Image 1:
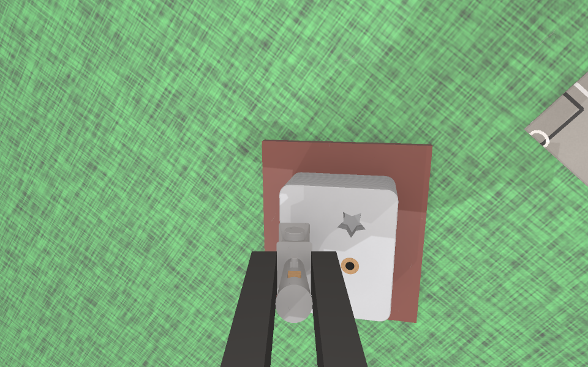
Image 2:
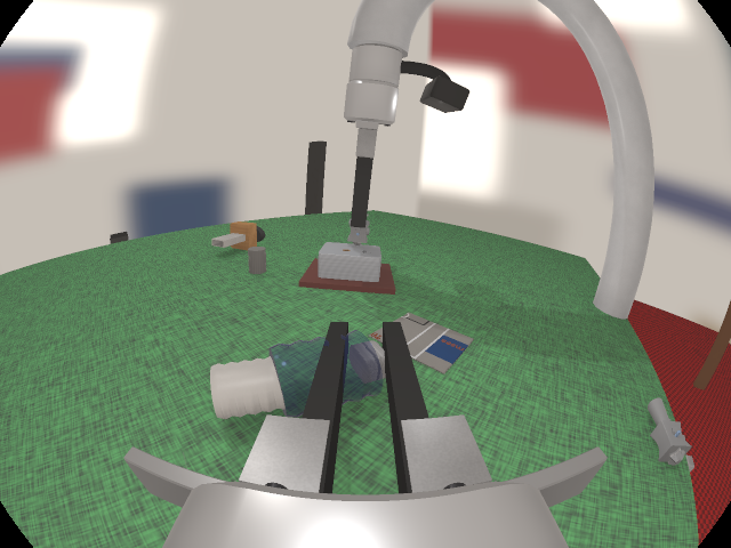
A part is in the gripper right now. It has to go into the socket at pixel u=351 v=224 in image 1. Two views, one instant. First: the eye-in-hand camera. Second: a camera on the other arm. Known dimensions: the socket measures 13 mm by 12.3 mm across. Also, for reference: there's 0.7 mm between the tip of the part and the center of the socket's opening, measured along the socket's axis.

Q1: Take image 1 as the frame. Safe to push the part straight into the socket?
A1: No. Tilt the part's rear end 11.0° left and 5.3° away from the camera, pivoting on its tip. Move the part 22.0 mm right and 18.1 mm towards the camera. Then push it straight in.
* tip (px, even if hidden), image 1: (294, 241)
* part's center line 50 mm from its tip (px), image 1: (294, 296)
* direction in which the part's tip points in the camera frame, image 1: [0.00, -0.23, 0.97]
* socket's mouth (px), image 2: (365, 251)
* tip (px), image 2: (357, 244)
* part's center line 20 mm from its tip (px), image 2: (358, 229)
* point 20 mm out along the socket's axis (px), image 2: (367, 233)
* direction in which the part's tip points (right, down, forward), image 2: [-0.10, 0.85, 0.52]
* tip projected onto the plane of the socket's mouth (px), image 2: (356, 245)
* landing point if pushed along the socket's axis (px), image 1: (294, 240)
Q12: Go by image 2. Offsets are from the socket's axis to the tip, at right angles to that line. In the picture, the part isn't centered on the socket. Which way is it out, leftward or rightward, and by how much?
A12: Leftward, 10.2 mm
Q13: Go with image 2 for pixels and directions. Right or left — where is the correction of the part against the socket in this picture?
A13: Right
